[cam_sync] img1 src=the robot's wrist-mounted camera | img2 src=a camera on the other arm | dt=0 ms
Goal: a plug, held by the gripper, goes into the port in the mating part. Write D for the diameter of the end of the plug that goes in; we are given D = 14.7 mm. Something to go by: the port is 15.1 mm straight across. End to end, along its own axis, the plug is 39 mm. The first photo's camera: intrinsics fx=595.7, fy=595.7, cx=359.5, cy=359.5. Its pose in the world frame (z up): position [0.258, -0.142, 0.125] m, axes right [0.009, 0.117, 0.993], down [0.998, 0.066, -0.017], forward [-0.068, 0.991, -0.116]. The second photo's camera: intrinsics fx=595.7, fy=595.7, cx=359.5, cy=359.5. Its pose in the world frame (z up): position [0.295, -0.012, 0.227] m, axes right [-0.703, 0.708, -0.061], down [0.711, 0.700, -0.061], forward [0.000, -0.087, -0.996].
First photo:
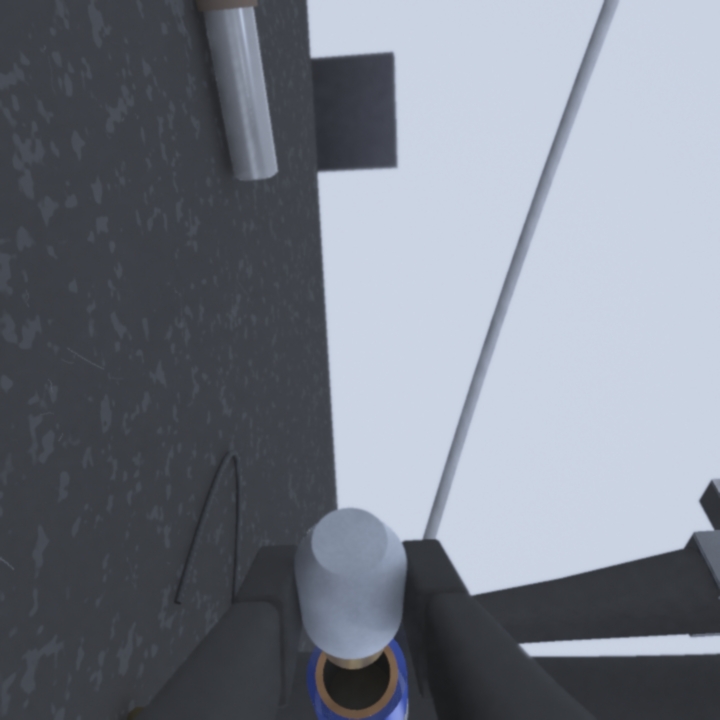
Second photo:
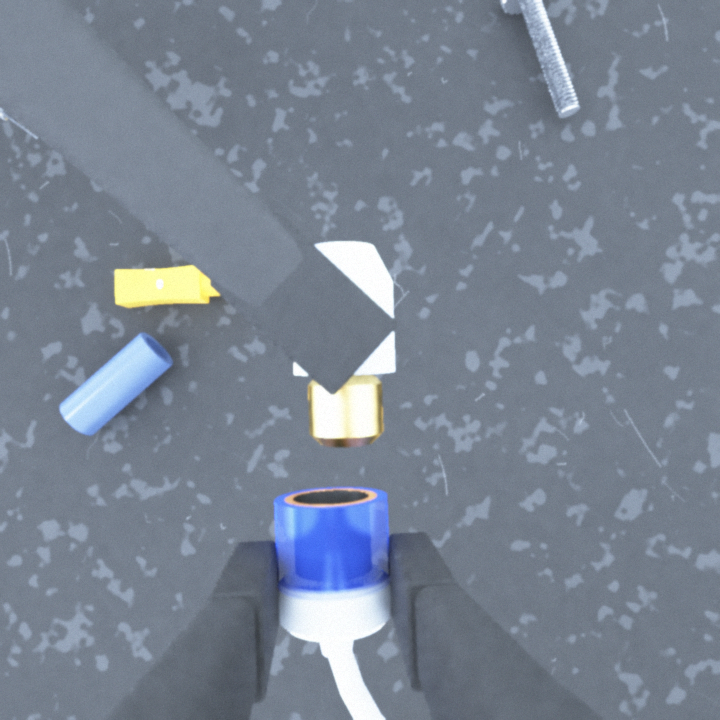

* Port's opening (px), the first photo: (356, 672)
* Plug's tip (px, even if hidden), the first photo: (352, 636)
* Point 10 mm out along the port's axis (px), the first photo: (353, 654)
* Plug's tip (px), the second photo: (346, 443)
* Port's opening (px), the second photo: (331, 497)
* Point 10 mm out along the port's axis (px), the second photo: (329, 446)
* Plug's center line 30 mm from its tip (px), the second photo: (342, 291)
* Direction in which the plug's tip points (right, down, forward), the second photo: [0.03, 1.00, 0.02]
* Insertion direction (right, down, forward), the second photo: [0.04, 1.00, -0.04]
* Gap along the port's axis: 10.5 mm
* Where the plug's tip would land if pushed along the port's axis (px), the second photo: (348, 496)
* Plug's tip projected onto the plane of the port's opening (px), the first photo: (356, 655)
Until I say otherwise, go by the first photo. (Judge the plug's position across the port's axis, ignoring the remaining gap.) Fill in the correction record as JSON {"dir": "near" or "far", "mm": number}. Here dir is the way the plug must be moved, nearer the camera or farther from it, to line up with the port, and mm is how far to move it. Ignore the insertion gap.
{"dir": "near", "mm": 3.5}
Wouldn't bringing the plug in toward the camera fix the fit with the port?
Yes
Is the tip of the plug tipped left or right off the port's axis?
Left
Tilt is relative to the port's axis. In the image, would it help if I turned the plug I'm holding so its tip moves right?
Yes
